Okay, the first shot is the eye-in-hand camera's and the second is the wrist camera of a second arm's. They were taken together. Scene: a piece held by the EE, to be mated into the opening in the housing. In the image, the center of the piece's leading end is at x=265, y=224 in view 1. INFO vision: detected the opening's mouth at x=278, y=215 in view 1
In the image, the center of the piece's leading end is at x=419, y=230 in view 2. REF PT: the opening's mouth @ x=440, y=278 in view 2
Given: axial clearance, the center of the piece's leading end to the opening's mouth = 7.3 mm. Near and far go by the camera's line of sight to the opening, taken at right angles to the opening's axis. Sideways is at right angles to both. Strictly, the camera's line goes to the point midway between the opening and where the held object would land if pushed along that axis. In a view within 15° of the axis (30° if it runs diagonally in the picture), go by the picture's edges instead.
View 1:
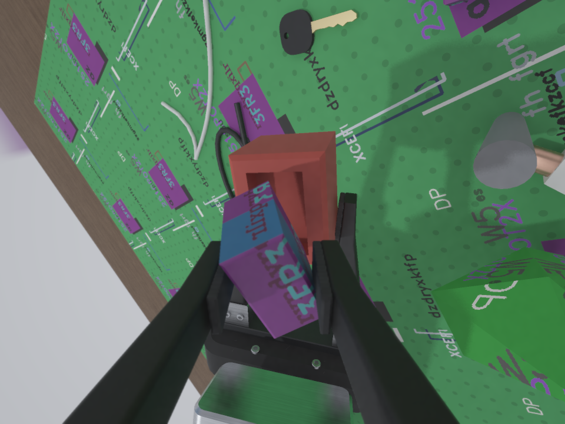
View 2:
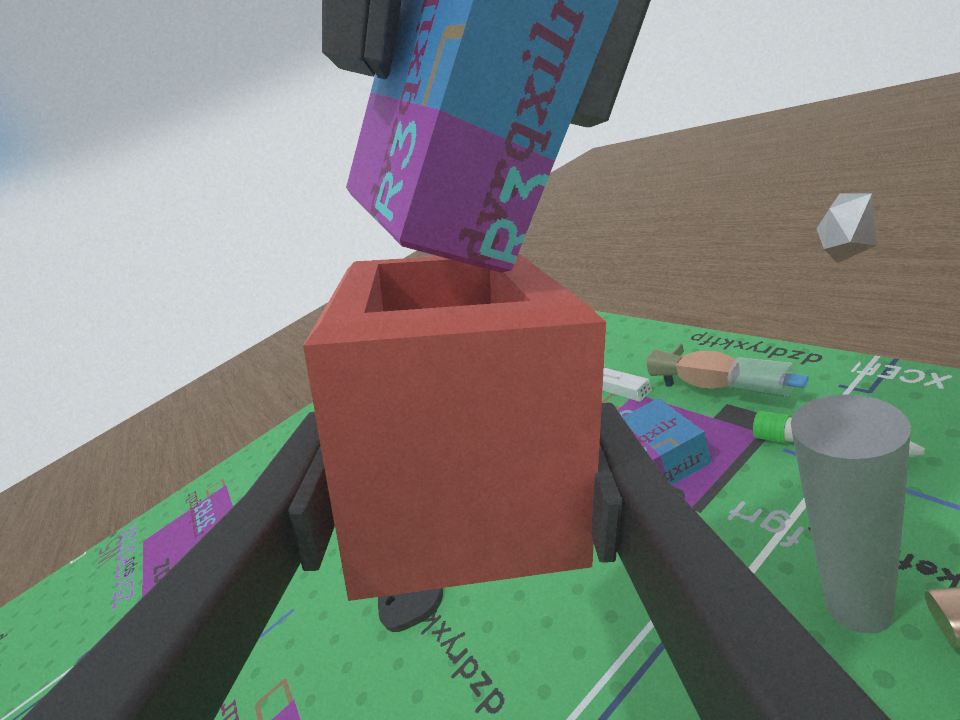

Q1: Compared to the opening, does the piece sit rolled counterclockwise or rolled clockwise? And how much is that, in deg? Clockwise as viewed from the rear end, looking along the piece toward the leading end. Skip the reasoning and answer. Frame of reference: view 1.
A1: Counterclockwise, 19 deg
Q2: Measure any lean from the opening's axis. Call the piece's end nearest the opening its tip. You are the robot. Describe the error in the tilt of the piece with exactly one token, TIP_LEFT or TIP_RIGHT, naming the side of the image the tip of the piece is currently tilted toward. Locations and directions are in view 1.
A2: TIP_LEFT
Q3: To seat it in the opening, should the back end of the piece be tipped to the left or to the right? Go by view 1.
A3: left
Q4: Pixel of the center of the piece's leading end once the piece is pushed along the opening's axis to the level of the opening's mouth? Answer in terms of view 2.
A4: x=423, y=279
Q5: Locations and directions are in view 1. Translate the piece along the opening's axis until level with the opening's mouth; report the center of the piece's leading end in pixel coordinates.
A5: x=271, y=215
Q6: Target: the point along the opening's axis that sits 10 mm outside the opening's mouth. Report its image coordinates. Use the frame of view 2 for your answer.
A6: x=435, y=210
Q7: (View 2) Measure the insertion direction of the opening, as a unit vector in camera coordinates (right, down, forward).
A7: [0.04, 0.93, 0.36]
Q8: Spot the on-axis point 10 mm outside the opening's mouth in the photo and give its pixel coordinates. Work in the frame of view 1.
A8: x=270, y=228
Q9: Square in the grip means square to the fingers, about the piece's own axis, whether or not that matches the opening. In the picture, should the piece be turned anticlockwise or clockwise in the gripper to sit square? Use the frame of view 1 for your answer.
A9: clockwise
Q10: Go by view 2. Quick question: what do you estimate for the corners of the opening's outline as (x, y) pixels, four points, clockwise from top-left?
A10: x=378, y=263, x=489, y=257, x=531, y=300, x=364, y=312
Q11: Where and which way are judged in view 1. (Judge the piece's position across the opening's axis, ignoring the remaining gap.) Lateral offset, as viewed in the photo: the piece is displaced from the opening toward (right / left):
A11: Left
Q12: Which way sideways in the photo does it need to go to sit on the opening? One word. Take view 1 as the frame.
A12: right
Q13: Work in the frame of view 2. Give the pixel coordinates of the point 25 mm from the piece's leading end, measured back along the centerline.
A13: x=478, y=44
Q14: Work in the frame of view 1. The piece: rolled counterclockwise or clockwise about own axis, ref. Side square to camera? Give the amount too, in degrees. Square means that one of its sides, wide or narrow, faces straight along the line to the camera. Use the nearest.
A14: Counterclockwise, 17 deg
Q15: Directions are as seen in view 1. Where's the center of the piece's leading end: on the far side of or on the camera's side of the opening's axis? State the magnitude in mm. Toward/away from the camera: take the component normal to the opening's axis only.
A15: Far side, 1 mm
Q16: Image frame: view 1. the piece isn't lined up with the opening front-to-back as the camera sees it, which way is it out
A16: back, away from the camera
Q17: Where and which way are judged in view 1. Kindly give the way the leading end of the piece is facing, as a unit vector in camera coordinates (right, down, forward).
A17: [-0.14, -0.45, 0.88]
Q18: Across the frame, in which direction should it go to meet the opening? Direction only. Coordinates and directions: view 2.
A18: right
